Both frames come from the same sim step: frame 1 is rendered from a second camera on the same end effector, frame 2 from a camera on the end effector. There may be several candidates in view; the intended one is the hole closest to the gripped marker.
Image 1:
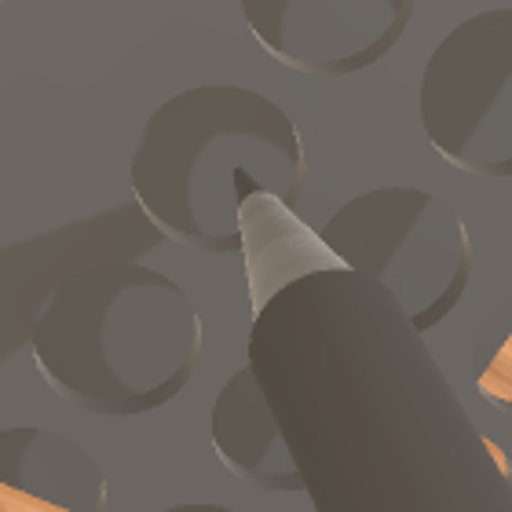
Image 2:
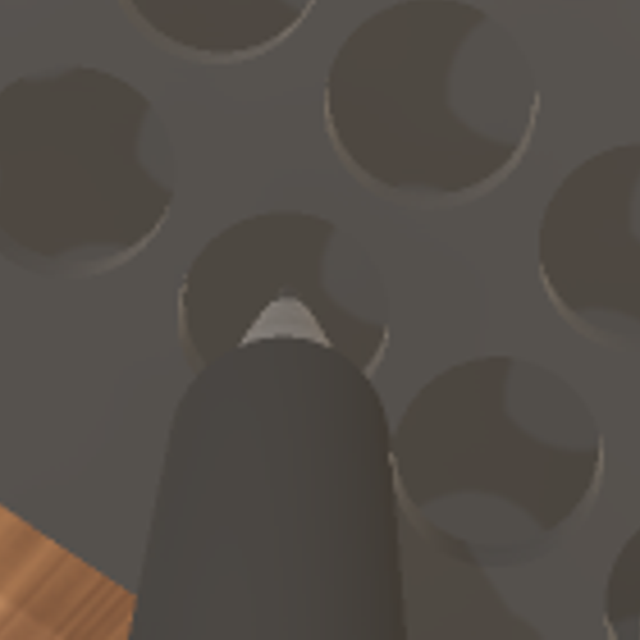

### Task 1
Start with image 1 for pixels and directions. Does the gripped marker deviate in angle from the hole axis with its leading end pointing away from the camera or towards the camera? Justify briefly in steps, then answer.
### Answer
If it were straight, the gripped marker would be seen about 23° from end-on
It's seen about 28° from end-on
Its back end leans 28 - 23 = 5° away from the camera, so its leading end points towards the camera
=> Towards
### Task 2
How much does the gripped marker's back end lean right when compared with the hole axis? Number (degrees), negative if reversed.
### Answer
3
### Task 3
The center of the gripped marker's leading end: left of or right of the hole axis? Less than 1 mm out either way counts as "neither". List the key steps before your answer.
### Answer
Leading end at (239, 173), hole at (219, 170)
Gap along the axis ≈ 0.2 mm
Pushed straight in, it lands at (239, 172)
Its miss has a component of 17.3 px right
Scale that way ≈ 11.41 px/mm
Offset = 17.3 / 11.41 = 1.5 mm
=> Right
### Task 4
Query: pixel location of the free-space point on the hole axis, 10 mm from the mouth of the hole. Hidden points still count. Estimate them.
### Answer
(238, 216)
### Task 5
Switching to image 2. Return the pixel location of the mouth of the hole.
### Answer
(283, 317)
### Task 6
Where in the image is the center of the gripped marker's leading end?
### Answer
(288, 294)
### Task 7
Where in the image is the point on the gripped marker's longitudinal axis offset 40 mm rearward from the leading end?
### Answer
(275, 522)
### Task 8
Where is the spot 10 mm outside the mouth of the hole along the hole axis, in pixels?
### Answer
(270, 374)
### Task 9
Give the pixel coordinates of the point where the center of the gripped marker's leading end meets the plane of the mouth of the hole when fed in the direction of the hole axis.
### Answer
(288, 293)
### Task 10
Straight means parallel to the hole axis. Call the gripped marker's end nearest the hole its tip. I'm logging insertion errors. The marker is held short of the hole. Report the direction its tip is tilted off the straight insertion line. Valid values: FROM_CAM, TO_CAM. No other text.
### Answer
FROM_CAM
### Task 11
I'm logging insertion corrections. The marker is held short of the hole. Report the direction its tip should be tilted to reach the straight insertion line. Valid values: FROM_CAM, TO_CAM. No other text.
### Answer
TO_CAM
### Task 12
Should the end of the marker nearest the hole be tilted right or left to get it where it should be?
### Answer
right
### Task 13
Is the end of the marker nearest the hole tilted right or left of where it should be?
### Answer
left
